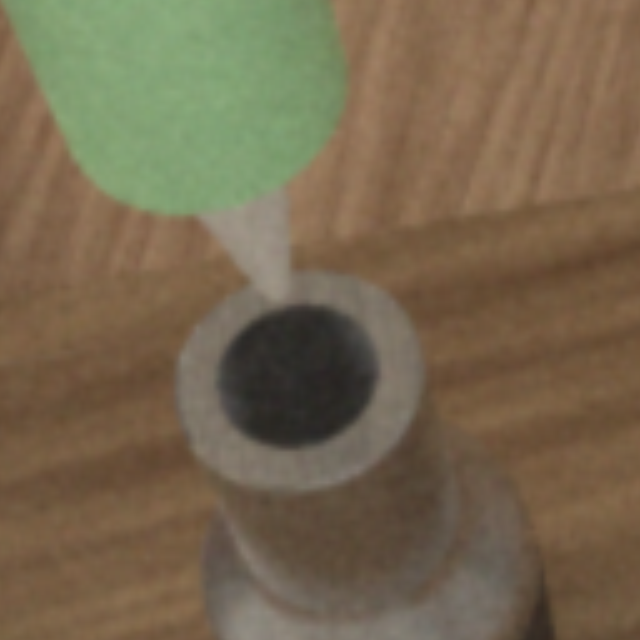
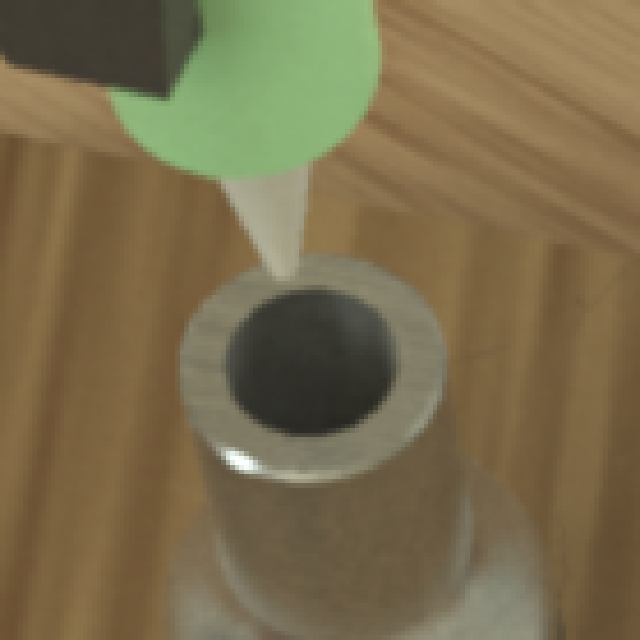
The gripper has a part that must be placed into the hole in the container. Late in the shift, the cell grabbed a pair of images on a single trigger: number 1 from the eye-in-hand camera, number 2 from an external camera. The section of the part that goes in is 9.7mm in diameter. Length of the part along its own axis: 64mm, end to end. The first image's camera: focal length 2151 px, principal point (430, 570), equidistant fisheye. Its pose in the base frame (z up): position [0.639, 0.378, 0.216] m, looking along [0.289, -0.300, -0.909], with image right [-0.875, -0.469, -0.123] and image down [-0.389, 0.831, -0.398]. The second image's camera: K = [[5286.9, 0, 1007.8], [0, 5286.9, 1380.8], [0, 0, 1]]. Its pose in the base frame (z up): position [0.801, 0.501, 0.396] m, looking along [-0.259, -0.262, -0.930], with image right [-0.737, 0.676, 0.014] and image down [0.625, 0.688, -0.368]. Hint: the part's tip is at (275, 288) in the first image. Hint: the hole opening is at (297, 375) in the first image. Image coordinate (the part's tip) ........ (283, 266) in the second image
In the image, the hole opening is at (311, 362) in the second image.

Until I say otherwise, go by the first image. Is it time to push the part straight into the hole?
Yes. It's lined up and straight, so push it straight in.
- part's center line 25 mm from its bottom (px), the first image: (197, 72)
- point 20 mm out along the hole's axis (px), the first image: (242, 227)
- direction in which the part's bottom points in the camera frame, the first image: [0.12, 0.40, 0.91]
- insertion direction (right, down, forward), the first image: [0.12, 0.40, 0.91]
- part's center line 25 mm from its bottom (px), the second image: (238, 42)
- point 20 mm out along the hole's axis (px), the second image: (278, 195)
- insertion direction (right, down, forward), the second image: [-0.01, 0.37, 0.93]
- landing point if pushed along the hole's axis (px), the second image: (301, 354)
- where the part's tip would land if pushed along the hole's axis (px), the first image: (303, 363)
